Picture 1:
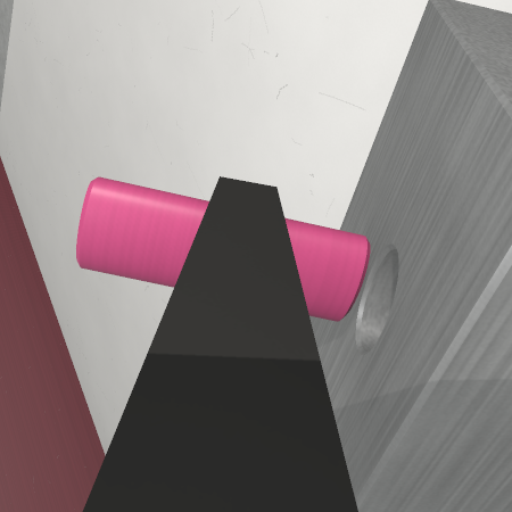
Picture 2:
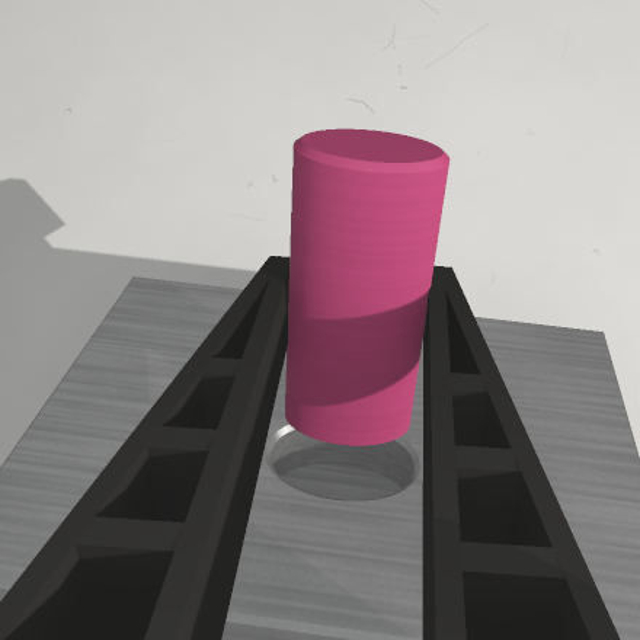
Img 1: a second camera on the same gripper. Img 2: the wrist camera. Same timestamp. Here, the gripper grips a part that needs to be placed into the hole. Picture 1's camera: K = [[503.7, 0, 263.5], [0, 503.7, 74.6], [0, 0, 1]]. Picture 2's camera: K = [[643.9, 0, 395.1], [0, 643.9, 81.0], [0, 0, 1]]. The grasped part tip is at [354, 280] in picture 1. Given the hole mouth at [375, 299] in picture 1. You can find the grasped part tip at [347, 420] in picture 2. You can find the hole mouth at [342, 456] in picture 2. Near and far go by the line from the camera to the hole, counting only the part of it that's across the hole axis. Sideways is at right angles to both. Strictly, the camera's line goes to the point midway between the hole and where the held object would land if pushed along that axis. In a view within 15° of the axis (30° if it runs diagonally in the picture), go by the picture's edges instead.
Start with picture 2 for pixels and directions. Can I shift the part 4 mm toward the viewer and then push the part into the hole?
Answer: No. Twist the part 3° clockwise, as seen from its rear end. Then make that move, and slide it straight in.
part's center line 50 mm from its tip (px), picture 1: [156, 237]
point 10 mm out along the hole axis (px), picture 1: [335, 291]
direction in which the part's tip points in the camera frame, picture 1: [0.97, 0.23, 0.06]
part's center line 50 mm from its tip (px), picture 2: [364, 229]
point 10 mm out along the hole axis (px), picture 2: [344, 422]
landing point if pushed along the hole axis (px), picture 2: [346, 437]
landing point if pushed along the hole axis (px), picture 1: [373, 284]

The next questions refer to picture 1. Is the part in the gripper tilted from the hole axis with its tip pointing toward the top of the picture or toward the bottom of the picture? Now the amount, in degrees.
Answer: 0°
